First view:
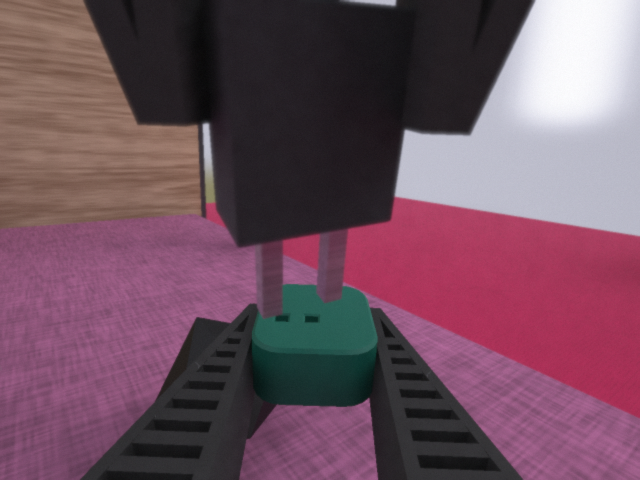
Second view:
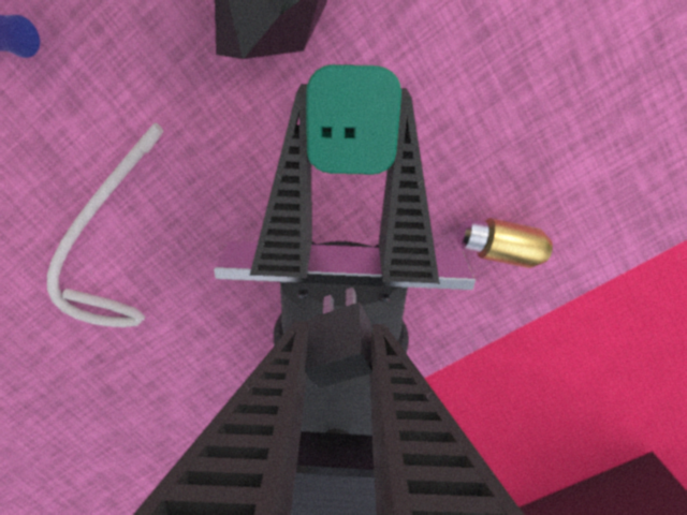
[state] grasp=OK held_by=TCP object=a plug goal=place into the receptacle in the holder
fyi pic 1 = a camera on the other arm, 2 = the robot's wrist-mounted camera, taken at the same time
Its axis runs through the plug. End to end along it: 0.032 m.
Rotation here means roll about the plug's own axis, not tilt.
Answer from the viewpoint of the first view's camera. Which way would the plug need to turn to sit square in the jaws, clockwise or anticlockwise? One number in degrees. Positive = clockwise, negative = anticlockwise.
+26

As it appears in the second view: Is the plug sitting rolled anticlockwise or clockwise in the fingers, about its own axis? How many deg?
26° anticlockwise

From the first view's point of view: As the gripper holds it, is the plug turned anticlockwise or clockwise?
anticlockwise
